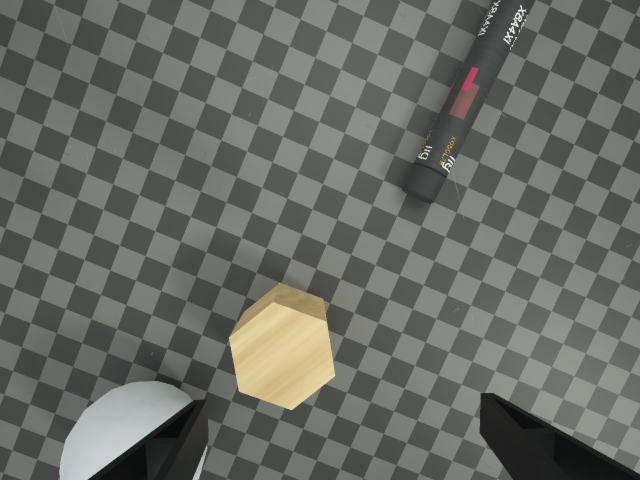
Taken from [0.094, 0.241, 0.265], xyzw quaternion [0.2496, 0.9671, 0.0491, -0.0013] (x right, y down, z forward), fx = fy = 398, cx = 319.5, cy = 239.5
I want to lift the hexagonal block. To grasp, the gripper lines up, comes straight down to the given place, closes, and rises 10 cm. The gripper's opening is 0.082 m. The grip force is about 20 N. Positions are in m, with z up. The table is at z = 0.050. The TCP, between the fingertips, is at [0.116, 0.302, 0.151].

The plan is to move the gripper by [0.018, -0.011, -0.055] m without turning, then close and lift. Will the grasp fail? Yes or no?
Yes
